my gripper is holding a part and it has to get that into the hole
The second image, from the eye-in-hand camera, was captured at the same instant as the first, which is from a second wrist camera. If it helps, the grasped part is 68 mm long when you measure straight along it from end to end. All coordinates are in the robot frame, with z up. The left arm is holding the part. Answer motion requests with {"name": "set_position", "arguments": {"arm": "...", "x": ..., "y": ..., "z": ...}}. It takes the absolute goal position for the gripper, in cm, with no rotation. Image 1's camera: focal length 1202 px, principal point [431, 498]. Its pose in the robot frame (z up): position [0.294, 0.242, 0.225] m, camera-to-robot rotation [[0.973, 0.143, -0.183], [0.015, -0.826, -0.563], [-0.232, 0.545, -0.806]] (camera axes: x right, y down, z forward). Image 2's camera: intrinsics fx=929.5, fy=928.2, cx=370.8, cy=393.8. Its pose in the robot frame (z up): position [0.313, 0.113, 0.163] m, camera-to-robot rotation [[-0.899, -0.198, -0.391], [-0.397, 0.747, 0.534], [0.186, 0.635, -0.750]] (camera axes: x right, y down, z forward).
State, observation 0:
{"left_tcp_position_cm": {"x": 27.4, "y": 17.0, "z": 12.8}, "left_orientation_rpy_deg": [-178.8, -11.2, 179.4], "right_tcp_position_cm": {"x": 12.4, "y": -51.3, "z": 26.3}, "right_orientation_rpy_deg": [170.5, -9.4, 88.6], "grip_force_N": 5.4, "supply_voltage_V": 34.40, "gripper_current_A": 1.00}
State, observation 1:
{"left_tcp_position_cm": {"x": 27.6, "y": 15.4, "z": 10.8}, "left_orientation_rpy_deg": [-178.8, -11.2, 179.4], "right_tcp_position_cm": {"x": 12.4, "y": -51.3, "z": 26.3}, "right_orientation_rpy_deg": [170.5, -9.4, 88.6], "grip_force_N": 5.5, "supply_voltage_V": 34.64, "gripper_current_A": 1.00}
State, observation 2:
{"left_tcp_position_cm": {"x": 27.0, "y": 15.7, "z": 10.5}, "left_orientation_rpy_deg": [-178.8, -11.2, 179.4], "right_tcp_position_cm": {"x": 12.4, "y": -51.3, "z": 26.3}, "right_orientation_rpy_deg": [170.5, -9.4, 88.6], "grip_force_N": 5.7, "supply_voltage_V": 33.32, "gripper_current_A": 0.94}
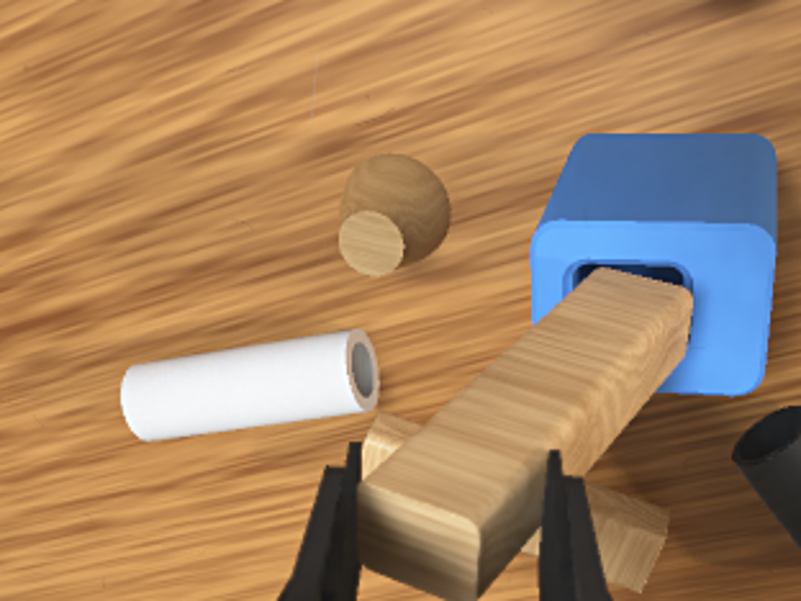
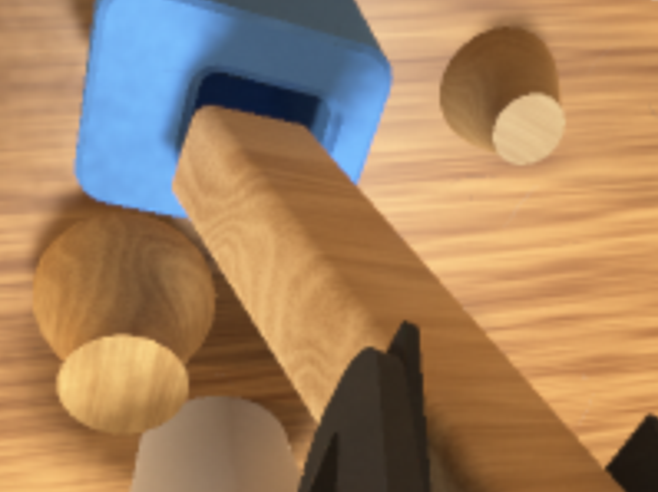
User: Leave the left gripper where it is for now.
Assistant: {"name": "set_position", "arguments": {"arm": "left", "x": 27.0, "y": 15.7, "z": 10.5}}
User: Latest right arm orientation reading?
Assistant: [170.5, -9.4, 88.6]
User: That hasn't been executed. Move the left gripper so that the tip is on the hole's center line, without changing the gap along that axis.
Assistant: {"name": "set_position", "arguments": {"arm": "left", "x": 26.8, "y": 15.5, "z": 10.5}}
